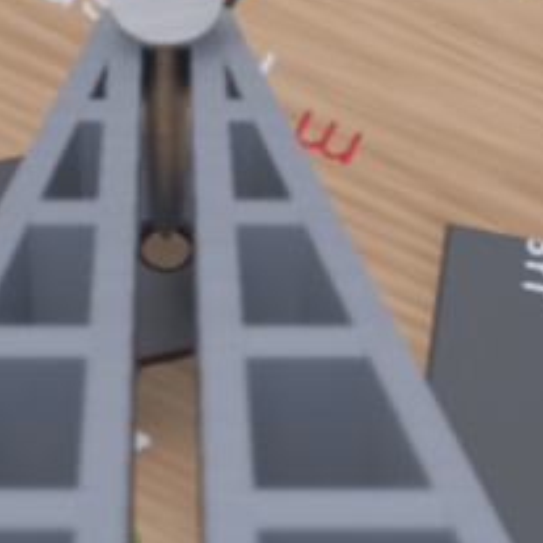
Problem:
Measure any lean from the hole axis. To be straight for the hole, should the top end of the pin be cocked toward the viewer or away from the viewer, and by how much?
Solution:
Toward the viewer, 4°
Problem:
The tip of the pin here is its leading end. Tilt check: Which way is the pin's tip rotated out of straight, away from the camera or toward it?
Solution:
The tip is rotated 4° toward the camera.
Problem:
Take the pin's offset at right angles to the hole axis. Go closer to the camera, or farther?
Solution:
Farther.
